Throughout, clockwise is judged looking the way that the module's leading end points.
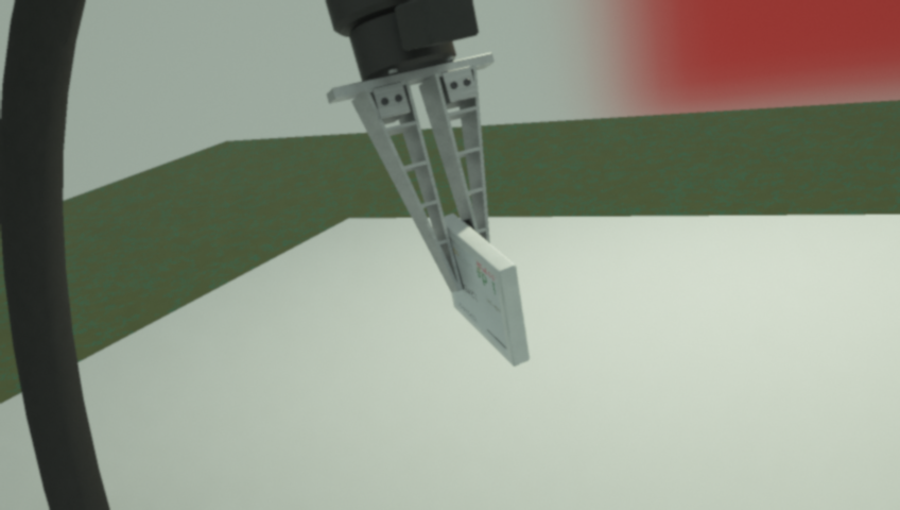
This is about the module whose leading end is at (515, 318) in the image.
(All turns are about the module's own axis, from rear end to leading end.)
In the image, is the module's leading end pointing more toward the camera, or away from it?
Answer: Toward
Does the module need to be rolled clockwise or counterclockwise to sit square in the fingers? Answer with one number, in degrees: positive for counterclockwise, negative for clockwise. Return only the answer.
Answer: 6
